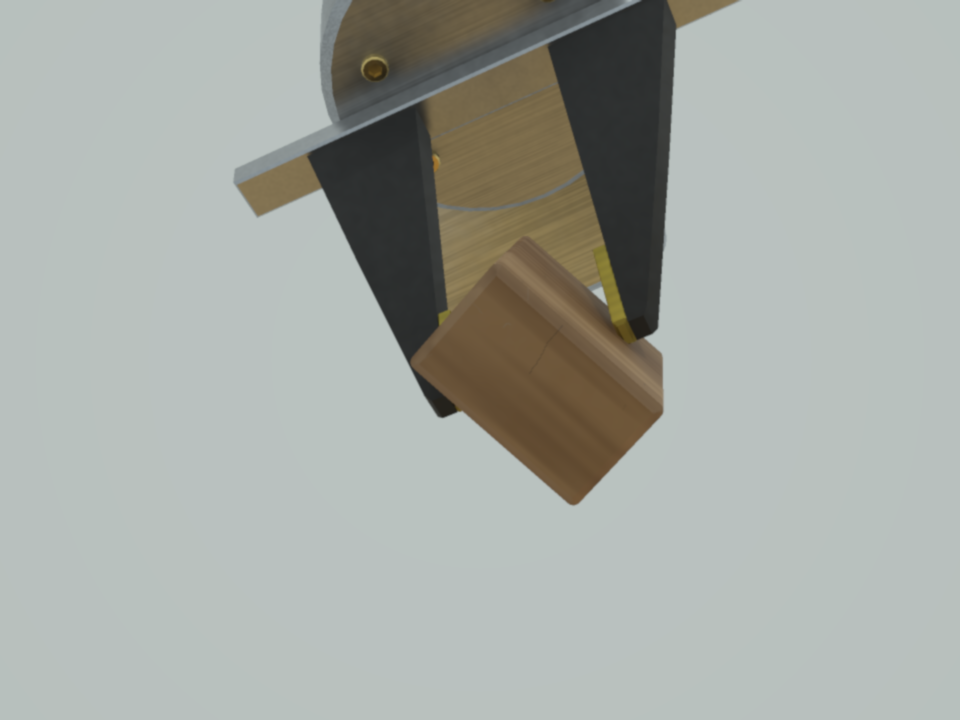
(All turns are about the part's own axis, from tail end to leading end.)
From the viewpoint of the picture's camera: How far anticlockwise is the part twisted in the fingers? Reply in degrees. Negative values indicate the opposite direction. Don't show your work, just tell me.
26
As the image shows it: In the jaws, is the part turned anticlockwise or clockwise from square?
anticlockwise
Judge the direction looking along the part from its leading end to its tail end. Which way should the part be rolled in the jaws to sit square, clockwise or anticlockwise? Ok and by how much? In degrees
clockwise, 26°
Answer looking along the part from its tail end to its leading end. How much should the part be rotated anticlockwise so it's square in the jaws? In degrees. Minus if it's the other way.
26
